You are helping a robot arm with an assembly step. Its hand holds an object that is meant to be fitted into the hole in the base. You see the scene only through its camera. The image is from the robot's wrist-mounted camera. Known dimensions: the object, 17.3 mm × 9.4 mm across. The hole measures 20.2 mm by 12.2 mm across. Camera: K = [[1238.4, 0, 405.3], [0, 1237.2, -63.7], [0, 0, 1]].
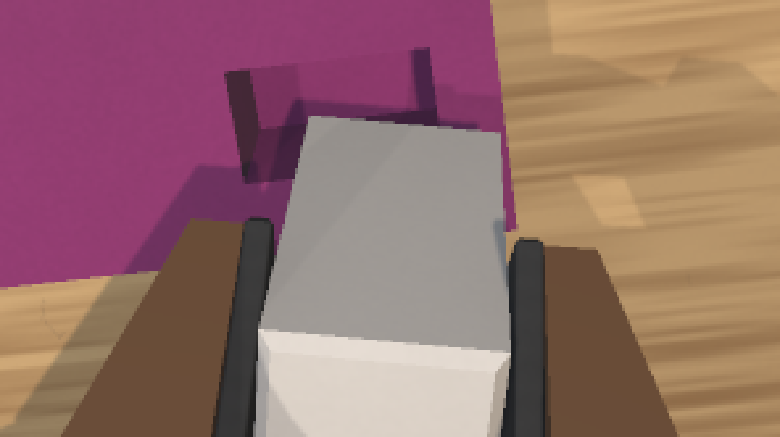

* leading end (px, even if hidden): [401, 162]
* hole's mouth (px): [335, 117]
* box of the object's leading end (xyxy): [317, 120, 488, 204]
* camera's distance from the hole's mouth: 12.4 cm
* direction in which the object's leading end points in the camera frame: [0.05, -0.36, 0.93]
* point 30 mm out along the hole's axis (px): [309, 284]
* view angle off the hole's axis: 25°
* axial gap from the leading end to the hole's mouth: 0.0078 m
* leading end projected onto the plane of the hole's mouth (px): [402, 127]
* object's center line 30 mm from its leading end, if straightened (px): [395, 359]
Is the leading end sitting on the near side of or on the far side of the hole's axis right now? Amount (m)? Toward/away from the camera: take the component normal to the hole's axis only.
far side, 0.0004 m
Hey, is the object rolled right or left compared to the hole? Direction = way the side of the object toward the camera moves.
right
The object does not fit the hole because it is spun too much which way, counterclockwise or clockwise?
clockwise
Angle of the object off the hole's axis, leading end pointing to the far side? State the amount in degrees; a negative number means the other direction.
-5
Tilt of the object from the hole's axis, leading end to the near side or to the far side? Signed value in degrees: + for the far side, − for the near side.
-5
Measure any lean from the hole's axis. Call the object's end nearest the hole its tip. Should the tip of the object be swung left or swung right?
It should be swung left.
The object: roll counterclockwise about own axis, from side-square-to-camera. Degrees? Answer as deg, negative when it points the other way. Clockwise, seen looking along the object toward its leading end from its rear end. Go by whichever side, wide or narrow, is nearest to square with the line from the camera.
0
